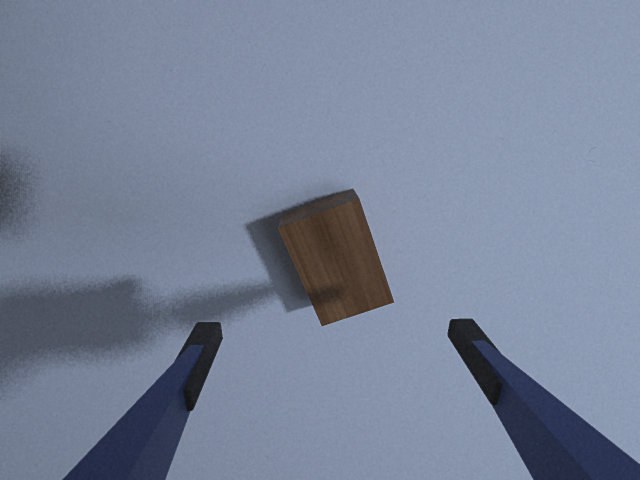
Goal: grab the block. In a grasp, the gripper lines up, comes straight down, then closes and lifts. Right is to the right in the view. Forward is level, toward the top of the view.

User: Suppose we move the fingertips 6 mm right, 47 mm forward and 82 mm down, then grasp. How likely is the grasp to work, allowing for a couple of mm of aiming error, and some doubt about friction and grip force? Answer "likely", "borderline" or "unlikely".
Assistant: unlikely
